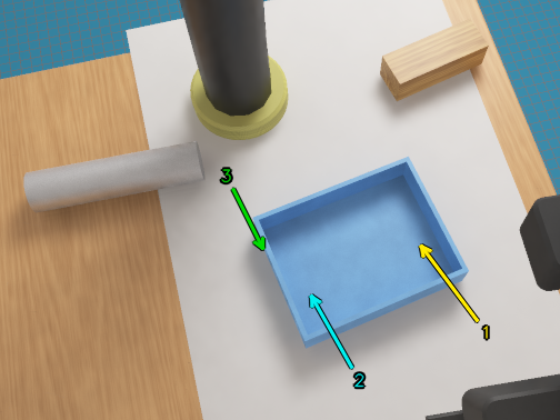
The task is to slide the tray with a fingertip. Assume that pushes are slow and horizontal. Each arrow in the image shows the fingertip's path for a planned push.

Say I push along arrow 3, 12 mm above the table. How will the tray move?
It slides, and turns counterclockwise by about 15° (seen from above).
